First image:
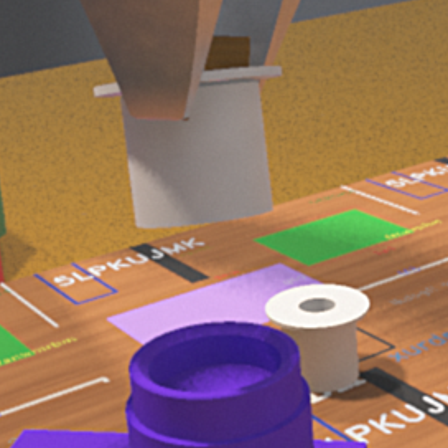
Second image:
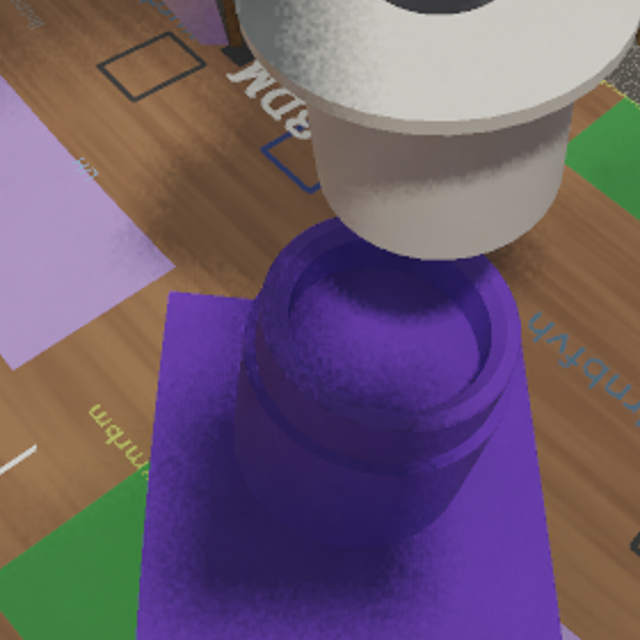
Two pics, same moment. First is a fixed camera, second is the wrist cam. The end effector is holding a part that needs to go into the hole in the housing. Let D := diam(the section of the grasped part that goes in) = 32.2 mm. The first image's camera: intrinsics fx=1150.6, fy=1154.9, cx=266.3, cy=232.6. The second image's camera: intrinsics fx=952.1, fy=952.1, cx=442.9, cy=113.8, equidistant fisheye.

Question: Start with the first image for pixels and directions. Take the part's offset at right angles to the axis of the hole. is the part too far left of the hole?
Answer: no
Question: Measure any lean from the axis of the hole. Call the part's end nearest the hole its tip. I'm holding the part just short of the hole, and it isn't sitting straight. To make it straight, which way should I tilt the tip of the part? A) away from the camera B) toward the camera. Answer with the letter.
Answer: A
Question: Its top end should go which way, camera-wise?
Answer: Toward the camera.
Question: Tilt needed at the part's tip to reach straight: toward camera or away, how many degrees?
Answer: Away, 14°
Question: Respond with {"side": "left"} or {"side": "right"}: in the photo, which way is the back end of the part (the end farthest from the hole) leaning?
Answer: {"side": "left"}
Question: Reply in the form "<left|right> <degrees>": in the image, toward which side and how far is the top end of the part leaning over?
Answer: left 2
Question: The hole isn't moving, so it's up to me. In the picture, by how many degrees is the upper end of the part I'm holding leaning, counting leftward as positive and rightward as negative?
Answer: 2°
